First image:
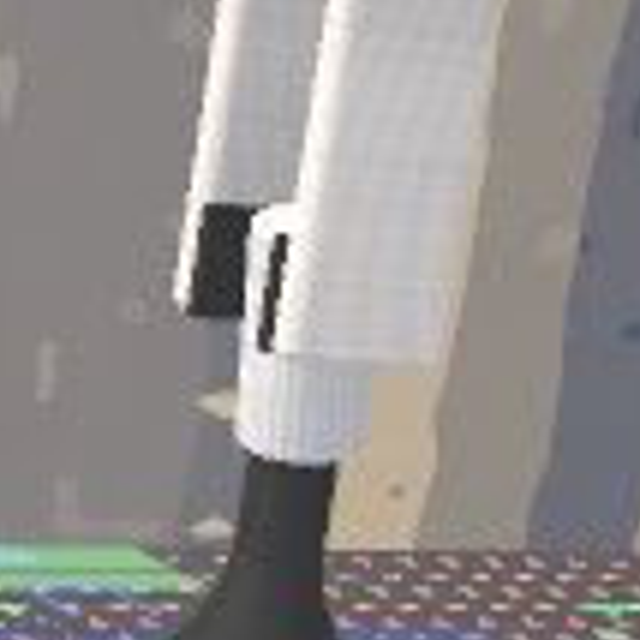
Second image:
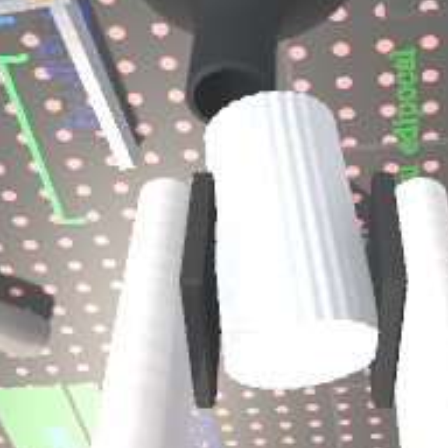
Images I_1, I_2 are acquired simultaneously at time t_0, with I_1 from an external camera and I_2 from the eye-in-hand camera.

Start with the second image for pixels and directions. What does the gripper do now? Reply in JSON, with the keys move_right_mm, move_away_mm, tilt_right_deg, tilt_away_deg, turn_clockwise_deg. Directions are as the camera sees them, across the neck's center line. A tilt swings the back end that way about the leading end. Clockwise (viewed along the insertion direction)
{"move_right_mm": -5.6, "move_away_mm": -2.1, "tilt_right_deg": -9, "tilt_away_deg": -9, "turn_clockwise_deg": 0}
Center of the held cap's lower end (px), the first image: [300, 437]
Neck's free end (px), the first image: [294, 456]
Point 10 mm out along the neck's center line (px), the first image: [306, 384]
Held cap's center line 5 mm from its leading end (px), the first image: [303, 402]
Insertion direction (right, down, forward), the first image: [-0.15, 0.94, 0.29]
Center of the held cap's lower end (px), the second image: [270, 132]
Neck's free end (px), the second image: [230, 98]
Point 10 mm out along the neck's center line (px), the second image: [225, 151]
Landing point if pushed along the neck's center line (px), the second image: [270, 111]
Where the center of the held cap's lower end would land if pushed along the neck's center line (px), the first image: [296, 466]
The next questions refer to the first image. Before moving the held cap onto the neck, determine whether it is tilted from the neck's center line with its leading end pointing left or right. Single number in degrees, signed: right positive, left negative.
4
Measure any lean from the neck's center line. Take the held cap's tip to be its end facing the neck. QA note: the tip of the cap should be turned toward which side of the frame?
Left
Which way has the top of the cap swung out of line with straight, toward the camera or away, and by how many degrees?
Toward the camera, 12°
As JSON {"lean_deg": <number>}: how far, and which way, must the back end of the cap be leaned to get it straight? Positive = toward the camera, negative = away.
{"lean_deg": -12}
